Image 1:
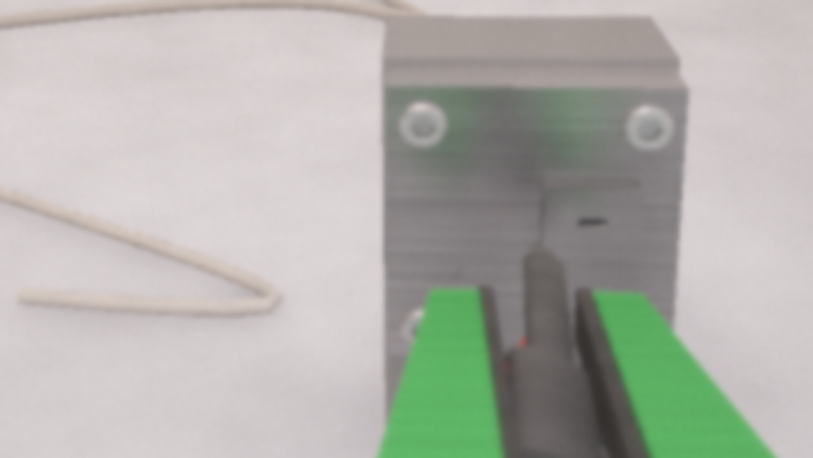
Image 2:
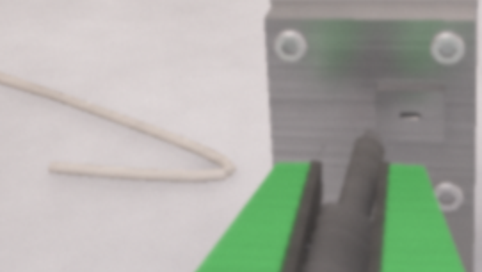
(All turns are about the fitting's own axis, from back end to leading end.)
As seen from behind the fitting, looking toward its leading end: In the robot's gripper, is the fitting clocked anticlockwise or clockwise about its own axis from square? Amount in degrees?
29° clockwise
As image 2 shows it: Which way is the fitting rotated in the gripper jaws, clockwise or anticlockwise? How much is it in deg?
29° clockwise
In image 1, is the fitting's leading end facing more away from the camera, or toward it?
Away
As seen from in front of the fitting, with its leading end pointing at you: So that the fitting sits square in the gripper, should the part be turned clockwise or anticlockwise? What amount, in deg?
29° clockwise
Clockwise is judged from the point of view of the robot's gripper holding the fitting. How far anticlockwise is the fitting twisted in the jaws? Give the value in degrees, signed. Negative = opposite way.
-29
